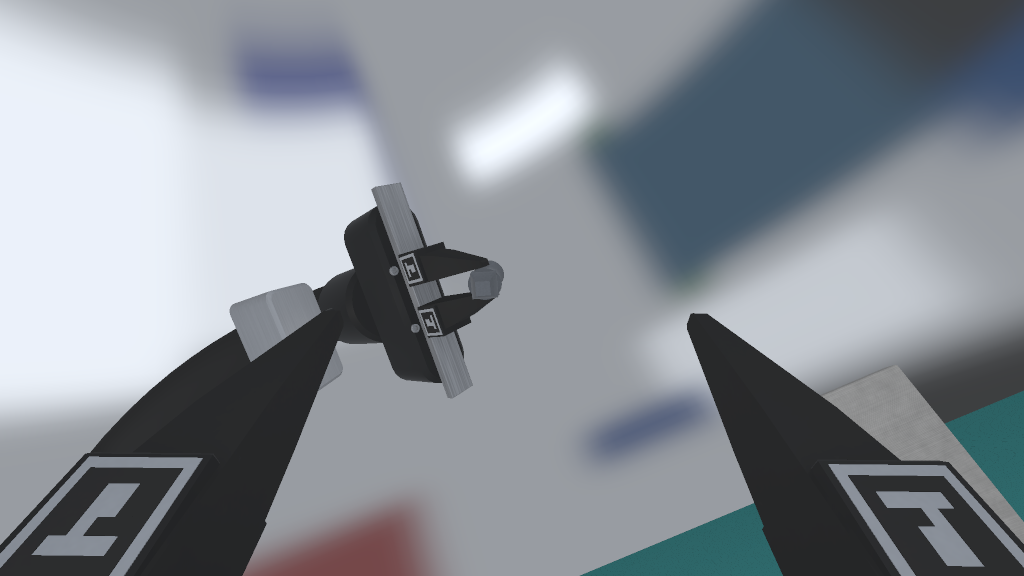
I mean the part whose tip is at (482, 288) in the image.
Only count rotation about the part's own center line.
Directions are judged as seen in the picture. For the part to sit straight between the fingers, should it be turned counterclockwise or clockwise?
counterclockwise

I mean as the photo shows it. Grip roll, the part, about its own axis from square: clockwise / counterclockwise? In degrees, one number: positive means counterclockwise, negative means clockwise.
-14

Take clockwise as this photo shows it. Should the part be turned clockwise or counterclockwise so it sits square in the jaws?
counterclockwise
